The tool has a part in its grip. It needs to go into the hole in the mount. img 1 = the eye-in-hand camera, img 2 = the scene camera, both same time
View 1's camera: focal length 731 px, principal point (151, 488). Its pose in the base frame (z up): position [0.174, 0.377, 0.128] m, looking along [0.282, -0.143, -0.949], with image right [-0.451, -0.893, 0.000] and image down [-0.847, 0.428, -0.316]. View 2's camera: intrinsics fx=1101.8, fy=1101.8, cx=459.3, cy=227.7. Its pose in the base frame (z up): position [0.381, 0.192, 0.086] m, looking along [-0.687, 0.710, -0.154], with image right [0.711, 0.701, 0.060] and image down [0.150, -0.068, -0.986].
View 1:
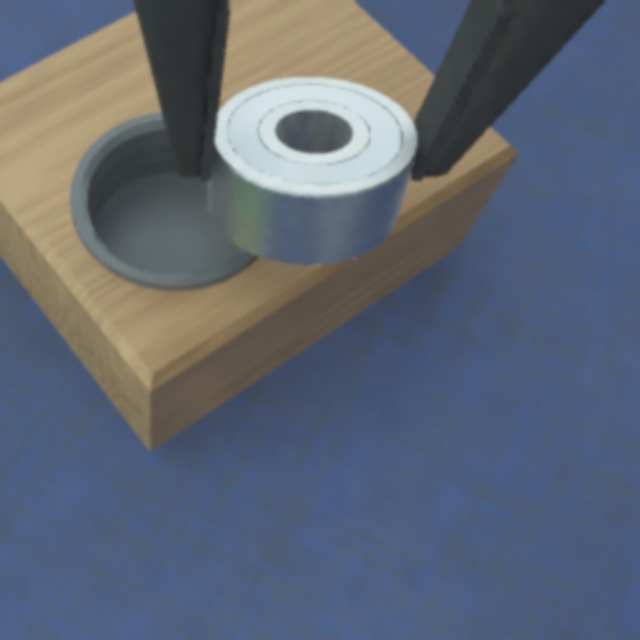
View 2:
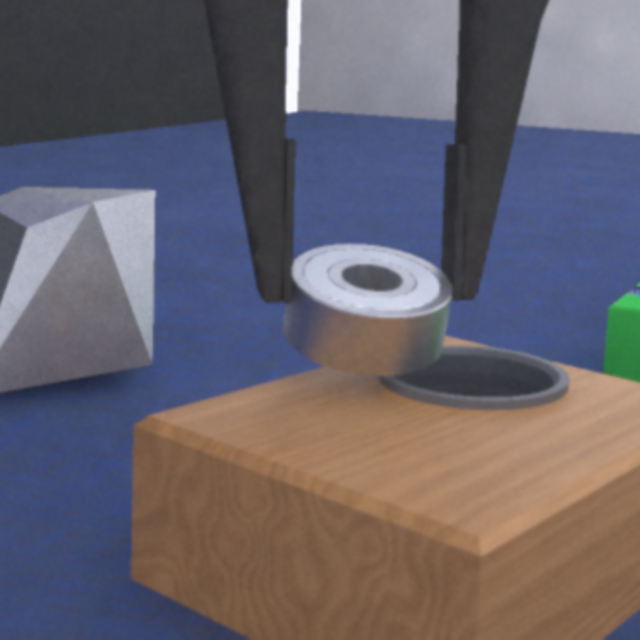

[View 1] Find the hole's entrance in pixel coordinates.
(175, 194)

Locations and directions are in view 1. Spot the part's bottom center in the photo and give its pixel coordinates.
(302, 201)

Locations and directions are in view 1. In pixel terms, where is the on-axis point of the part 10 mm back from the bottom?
(312, 141)

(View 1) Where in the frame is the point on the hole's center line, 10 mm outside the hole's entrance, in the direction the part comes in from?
(177, 148)

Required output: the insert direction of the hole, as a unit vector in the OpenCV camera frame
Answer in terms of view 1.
[0.00, 0.32, 0.95]

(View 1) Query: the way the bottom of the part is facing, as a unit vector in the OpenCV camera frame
[0.03, 0.54, 0.84]

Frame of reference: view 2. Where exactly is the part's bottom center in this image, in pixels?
(363, 334)

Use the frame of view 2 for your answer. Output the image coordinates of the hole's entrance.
(473, 370)

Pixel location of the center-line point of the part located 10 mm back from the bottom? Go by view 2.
(371, 285)

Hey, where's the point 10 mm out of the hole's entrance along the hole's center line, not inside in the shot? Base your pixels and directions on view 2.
(477, 317)

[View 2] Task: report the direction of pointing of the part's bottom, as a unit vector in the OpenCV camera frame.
[-0.16, 0.91, 0.37]

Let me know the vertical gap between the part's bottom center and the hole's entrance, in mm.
6

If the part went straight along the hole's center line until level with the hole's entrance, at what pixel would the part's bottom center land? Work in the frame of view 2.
(362, 364)

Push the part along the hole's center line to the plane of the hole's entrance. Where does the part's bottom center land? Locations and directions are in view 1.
(295, 225)

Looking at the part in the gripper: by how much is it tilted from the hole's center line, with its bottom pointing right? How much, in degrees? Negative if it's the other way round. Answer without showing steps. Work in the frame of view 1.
4.0

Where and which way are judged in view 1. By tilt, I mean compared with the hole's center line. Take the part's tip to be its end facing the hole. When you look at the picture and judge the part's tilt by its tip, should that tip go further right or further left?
The tip should go further left.

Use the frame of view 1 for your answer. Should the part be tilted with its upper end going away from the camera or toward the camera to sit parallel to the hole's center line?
Toward

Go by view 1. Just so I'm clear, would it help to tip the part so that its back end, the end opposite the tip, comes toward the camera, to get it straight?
Yes

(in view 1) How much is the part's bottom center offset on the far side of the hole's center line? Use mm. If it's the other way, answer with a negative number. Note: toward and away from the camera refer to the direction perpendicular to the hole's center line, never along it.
-3

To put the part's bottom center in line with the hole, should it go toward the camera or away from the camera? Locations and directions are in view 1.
Away

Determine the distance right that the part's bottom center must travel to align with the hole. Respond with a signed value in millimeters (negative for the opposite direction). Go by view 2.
20

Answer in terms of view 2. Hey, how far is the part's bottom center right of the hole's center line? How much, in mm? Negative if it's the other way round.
-20

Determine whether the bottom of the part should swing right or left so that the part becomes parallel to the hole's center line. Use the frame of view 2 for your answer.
Right

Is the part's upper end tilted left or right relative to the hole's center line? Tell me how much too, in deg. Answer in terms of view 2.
5.8° right
